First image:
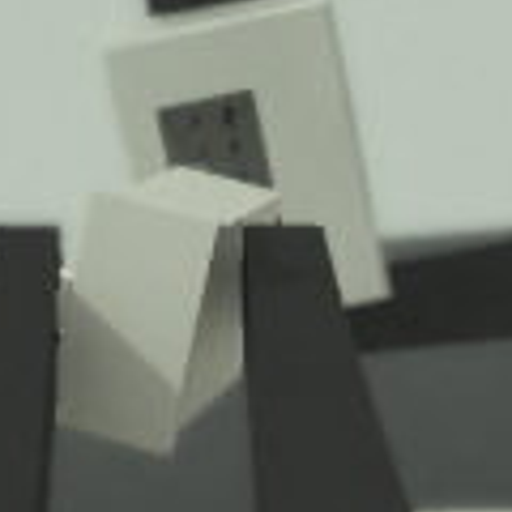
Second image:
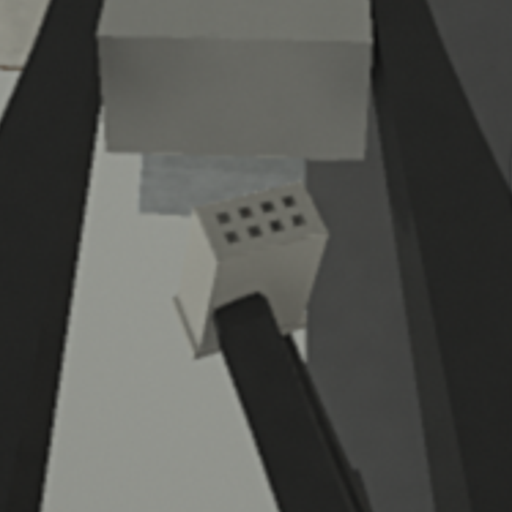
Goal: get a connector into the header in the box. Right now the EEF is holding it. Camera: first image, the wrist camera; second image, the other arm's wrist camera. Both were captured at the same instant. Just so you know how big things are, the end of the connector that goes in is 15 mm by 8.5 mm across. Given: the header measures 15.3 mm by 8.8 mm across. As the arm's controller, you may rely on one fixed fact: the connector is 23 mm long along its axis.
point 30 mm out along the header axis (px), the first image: (220, 266)
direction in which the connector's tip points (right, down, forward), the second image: [0.13, -0.69, -0.71]
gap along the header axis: 21.1 mm
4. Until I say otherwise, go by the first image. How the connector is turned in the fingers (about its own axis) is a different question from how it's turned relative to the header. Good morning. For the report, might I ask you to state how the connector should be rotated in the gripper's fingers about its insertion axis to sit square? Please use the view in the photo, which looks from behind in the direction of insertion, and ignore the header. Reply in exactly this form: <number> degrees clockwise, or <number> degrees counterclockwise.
13 degrees counterclockwise
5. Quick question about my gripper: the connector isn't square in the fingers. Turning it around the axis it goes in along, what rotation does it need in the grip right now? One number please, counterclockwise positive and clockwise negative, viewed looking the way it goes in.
13°
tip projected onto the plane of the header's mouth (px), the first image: (213, 210)
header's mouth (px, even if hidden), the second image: (241, 90)
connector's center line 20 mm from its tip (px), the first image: (141, 315)
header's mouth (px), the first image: (222, 182)
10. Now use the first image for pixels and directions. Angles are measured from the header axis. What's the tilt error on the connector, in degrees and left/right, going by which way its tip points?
13° right
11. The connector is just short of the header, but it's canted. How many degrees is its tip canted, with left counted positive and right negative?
-13°
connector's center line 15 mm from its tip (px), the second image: (245, 284)
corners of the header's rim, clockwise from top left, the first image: (155, 109), (252, 88), (288, 253), (192, 273)
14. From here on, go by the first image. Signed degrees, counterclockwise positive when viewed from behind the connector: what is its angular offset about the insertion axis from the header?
-25
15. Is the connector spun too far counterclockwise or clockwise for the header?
Clockwise
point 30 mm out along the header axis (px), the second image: (241, 277)
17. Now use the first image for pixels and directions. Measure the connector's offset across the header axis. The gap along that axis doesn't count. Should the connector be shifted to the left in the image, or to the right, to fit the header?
It should be shifted to the right.
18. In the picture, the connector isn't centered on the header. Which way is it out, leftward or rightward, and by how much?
Leftward, 0.8 mm
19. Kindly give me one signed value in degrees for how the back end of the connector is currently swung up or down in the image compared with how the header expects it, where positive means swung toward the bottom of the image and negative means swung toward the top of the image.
-5°
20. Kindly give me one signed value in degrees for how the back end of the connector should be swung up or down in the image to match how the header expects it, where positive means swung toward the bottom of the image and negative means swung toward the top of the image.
+5°
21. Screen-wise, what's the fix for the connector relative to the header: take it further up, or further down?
Take it further up on the screen.
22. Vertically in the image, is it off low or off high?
Low
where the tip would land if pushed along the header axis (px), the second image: (262, 84)
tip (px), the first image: (210, 270)
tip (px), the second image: (261, 219)
